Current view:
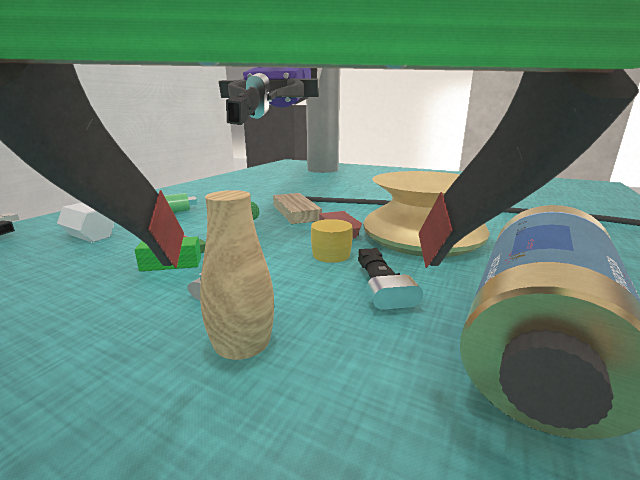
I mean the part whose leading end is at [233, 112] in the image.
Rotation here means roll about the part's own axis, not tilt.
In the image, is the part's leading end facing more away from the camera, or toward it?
toward

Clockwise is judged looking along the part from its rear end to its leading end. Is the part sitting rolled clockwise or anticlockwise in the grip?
anticlockwise

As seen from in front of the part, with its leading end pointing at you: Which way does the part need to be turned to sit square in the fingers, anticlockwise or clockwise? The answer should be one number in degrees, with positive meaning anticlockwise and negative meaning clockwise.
7
